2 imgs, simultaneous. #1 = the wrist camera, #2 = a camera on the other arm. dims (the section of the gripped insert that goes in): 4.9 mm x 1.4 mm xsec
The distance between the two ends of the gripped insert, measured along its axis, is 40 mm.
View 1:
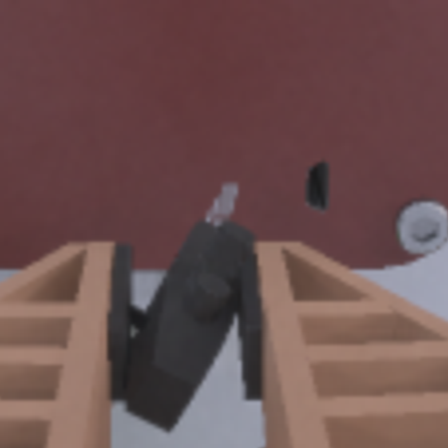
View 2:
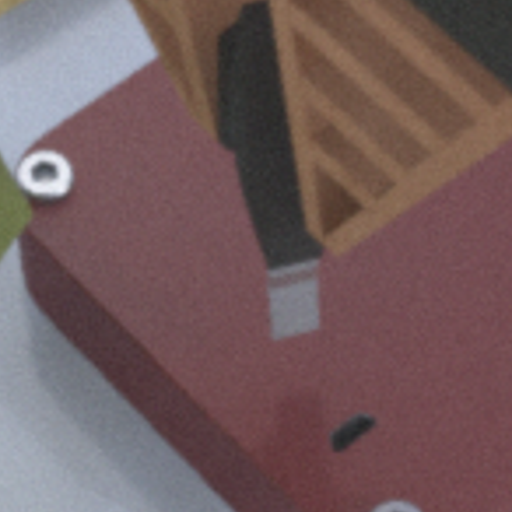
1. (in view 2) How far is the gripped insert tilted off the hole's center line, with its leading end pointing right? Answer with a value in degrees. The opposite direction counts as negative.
6.5
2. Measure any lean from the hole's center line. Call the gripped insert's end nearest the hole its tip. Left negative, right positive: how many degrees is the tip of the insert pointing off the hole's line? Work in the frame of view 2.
6.5°
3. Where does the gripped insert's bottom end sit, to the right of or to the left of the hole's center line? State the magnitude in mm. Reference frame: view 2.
left, 7.4 mm
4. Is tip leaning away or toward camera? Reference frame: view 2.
toward
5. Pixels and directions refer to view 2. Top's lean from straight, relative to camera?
4.4° away from the camera.
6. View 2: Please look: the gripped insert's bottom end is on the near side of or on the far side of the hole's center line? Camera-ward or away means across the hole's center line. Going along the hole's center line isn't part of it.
far side
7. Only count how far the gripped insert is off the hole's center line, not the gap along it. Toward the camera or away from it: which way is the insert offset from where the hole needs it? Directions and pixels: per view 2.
Away
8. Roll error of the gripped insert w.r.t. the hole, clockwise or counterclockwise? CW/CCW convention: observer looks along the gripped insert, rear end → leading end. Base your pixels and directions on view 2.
clockwise
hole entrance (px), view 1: (317, 186)
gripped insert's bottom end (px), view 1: (222, 201)
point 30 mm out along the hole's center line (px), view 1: (347, 309)
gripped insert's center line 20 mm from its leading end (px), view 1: (196, 285)
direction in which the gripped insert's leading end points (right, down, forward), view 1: [0.07, -0.16, 0.98]
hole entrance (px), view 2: (351, 431)
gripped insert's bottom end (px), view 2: (294, 329)
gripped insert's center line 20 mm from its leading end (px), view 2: (286, 190)
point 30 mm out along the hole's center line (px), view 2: (386, 258)
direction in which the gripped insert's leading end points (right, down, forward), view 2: [0.10, 0.44, 0.89]
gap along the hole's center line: 5.9 mm
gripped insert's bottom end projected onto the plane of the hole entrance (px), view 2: (290, 360)
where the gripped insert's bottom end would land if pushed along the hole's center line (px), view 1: (221, 180)
